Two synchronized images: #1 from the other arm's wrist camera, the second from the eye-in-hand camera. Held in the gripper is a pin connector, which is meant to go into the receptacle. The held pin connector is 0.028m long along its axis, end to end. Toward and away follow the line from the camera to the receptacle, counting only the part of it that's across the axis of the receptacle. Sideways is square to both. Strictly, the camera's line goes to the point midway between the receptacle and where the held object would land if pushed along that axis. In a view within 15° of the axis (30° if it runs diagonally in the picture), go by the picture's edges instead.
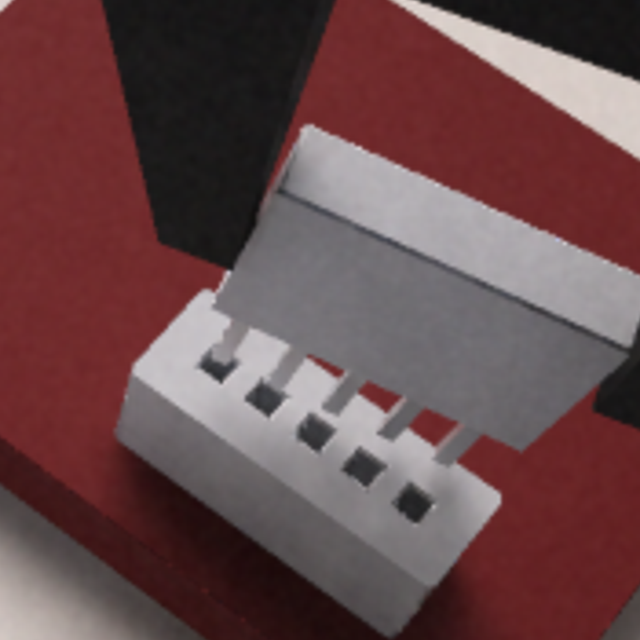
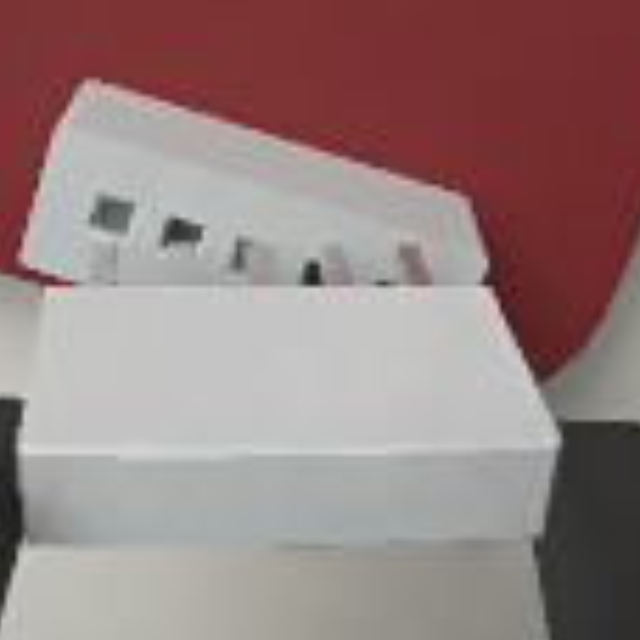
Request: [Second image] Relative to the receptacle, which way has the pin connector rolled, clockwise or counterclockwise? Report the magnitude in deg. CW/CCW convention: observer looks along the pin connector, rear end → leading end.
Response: counterclockwise, 16°
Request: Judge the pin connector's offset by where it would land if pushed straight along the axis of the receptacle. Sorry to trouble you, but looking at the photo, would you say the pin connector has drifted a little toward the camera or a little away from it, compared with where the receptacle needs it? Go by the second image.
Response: toward
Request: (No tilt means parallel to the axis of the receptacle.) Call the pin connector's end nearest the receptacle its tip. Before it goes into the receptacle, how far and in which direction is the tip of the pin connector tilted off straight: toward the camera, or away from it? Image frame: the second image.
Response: 2° toward the camera
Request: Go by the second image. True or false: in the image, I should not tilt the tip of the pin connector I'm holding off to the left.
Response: True
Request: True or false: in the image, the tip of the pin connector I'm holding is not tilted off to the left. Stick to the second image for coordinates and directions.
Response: False
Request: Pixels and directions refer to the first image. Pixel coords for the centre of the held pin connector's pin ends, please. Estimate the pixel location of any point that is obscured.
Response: (332, 405)
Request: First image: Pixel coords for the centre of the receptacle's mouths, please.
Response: (315, 433)
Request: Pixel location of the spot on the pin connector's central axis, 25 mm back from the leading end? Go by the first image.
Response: (449, 260)
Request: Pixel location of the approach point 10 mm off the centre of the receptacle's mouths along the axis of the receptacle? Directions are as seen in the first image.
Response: (345, 374)
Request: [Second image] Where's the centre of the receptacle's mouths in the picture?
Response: (252, 261)
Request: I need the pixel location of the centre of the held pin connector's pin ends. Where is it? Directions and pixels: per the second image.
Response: (256, 254)
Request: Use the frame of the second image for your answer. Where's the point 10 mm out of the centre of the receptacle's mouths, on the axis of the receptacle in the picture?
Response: (245, 323)
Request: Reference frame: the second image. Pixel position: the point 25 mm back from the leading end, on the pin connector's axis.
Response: (286, 463)
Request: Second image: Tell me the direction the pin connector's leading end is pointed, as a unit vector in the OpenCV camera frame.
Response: [-0.06, -0.34, 0.94]
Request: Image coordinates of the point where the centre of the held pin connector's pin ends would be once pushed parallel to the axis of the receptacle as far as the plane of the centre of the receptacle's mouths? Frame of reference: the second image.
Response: (257, 240)
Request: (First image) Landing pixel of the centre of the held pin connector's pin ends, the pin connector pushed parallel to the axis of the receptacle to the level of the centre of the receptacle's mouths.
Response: (325, 419)
